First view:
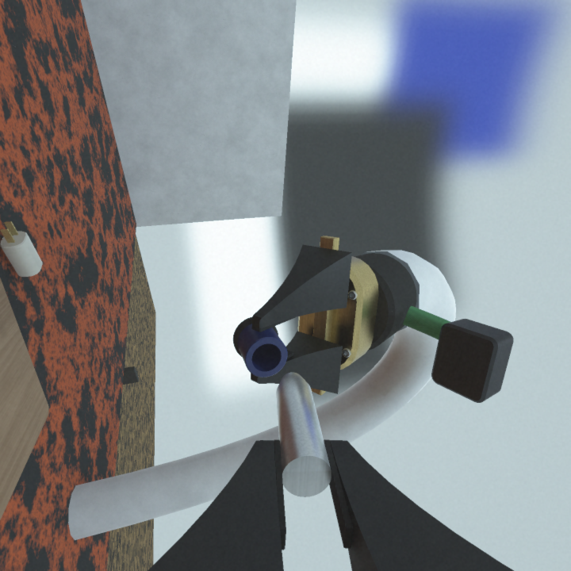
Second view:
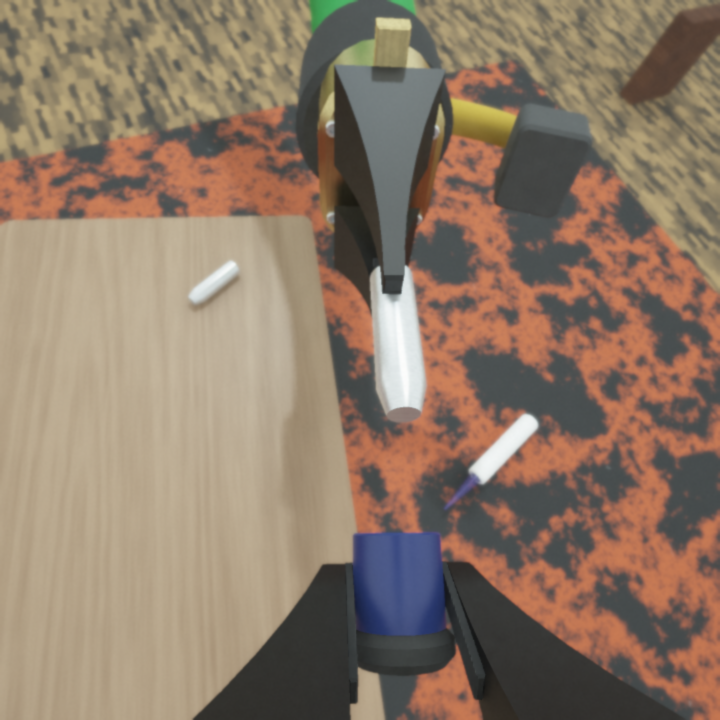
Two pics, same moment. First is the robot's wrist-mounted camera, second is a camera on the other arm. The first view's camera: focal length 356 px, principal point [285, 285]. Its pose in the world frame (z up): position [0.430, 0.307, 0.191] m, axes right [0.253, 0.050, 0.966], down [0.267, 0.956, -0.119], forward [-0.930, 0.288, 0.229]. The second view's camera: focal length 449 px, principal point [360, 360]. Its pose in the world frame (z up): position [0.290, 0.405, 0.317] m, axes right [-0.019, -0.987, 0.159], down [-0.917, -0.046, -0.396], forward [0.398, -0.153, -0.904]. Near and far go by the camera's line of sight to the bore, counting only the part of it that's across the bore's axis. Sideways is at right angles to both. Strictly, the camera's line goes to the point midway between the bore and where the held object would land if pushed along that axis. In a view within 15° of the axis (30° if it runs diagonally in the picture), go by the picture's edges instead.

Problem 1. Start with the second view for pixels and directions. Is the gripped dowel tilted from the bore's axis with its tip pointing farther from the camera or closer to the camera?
Closer

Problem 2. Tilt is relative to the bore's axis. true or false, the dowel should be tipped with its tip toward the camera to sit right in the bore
false

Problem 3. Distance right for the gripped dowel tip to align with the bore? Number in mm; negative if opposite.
-2.9

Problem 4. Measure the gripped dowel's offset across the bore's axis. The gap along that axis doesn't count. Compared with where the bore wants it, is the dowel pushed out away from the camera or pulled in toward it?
Pulled in

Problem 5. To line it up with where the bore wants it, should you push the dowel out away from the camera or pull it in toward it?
Push out

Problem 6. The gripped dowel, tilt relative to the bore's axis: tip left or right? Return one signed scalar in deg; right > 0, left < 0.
2

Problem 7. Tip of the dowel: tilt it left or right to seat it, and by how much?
Left by 2°

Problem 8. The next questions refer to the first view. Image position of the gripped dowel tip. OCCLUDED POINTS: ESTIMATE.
[291, 382]

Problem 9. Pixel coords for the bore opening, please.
[266, 357]

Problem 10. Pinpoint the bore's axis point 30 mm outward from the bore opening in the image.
[288, 395]

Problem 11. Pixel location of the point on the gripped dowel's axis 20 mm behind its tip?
[297, 416]

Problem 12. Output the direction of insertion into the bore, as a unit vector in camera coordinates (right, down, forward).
[-0.30, -0.26, 0.92]

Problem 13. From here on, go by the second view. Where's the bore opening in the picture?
[396, 532]

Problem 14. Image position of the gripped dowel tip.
[403, 414]

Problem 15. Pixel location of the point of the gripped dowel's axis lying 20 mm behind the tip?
[397, 345]

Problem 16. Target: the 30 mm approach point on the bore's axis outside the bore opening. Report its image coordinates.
[391, 399]

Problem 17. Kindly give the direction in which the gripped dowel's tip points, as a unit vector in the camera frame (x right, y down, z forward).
[0.03, 0.82, -0.56]

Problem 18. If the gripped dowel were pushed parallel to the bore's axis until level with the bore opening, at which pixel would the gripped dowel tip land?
[409, 532]

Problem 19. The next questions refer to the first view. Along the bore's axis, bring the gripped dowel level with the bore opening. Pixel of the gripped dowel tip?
[273, 351]

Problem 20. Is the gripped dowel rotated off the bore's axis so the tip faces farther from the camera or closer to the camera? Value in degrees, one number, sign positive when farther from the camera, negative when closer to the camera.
7

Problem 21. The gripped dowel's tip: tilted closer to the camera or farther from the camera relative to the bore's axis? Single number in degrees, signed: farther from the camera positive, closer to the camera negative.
7
